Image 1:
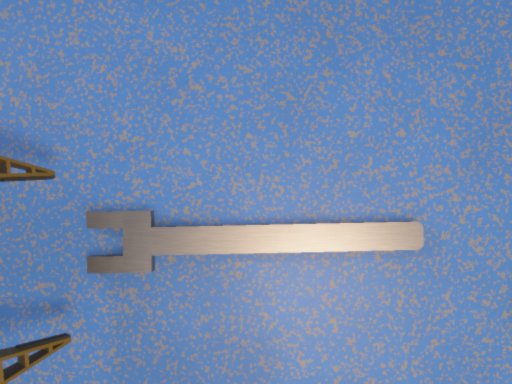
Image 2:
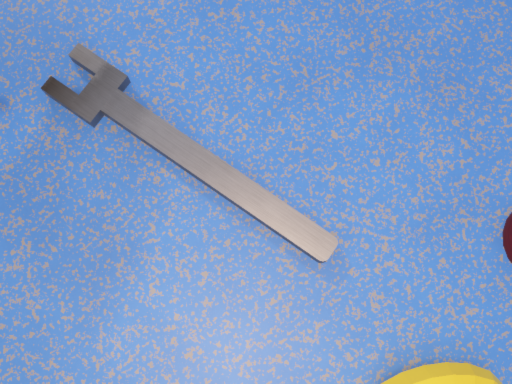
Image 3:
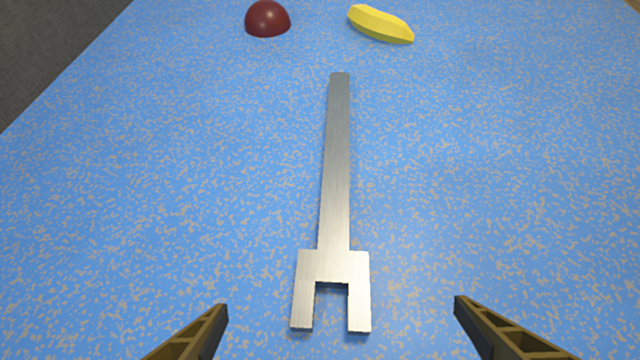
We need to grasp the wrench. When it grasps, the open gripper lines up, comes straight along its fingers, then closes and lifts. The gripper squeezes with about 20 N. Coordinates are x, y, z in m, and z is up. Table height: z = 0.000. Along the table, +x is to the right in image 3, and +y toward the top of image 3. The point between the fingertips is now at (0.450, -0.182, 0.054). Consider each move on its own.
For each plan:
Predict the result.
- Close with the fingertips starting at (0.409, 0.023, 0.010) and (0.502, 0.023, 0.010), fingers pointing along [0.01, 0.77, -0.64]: It swings in the fingers, since they grip too far from its center of mass.
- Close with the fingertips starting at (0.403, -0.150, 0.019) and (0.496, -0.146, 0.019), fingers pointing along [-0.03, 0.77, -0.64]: The fingers miss it, and close on air.
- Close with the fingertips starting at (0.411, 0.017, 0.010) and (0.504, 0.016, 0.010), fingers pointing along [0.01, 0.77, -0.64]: It swings in the fingers, since they grip too far from its center of mass.
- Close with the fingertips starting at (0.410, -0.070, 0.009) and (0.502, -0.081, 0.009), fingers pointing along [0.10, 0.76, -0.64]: It's held firmly, and lifts cleanly.
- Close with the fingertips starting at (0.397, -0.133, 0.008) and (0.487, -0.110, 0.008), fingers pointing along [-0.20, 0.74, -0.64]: It slips out of the fingers as they lift.
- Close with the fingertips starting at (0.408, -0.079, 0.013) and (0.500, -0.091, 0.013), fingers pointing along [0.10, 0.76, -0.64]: It's held firmly, and lifts cleanly.
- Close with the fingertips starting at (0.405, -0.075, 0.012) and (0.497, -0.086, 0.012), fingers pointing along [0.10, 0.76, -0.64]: It's held firmly, and lifts cleanly.
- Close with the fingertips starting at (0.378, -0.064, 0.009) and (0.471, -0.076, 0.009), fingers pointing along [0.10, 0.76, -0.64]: It's held firmly, and lifts cleanly.
